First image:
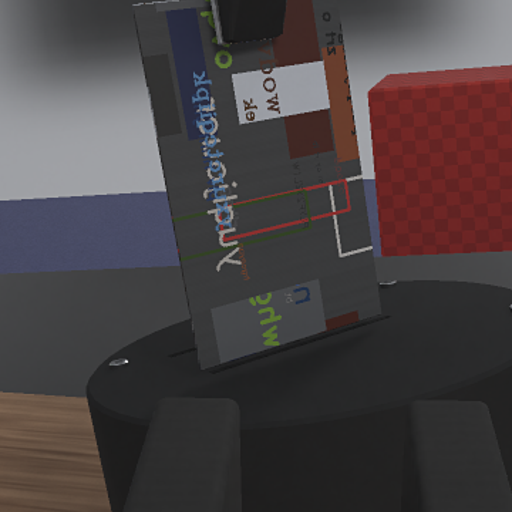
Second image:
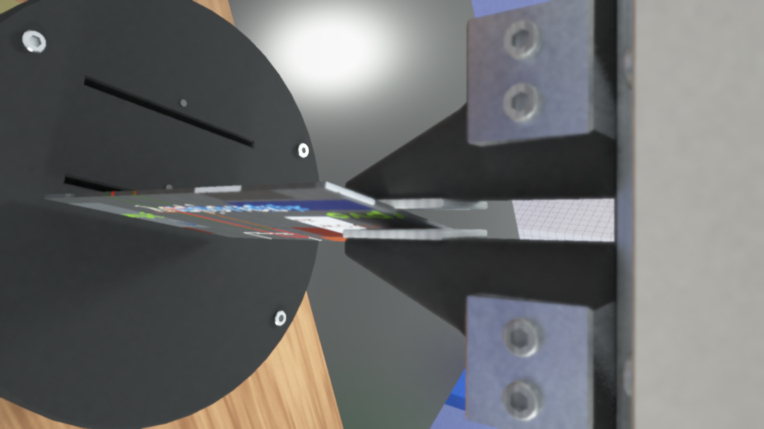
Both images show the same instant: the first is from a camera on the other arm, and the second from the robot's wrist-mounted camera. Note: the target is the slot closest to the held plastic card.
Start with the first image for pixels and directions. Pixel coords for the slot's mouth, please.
(304, 342)

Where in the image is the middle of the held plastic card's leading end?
(295, 340)

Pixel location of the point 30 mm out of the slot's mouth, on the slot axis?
(286, 231)

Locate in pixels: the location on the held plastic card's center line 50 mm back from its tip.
(263, 145)

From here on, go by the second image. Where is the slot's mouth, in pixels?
(165, 202)

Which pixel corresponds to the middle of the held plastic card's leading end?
(150, 219)

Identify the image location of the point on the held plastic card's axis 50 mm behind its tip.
(282, 219)

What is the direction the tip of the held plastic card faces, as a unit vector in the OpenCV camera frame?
[-0.81, 0.00, 0.58]

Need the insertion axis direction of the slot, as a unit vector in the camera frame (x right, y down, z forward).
[-0.81, 0.00, 0.58]

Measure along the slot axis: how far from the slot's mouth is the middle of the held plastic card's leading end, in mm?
3.1 mm

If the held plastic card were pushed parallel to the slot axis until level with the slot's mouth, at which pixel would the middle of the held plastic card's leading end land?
(143, 219)

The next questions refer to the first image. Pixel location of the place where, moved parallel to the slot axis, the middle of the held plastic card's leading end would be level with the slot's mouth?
(297, 352)

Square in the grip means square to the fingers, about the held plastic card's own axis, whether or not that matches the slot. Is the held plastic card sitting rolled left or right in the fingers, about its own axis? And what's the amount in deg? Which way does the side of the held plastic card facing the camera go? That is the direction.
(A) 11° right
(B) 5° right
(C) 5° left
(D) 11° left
D

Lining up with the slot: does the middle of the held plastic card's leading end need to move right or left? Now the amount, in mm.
right, 2.2 mm

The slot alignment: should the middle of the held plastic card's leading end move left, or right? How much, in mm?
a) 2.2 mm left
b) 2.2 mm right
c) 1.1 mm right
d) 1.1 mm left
b

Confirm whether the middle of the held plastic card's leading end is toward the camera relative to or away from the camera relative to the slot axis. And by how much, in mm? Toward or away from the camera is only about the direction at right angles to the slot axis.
toward, 7.7 mm

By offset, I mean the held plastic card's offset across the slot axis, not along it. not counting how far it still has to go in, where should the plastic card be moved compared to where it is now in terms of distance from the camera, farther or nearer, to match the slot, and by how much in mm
farther, 7.7 mm

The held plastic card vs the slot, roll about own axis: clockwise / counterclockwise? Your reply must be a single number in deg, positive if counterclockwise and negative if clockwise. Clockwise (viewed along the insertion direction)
-1

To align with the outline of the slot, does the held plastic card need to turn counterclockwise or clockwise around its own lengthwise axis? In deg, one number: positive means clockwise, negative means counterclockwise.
-1

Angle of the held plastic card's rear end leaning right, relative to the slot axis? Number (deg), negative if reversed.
0

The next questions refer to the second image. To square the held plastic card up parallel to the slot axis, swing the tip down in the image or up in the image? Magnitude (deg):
0°
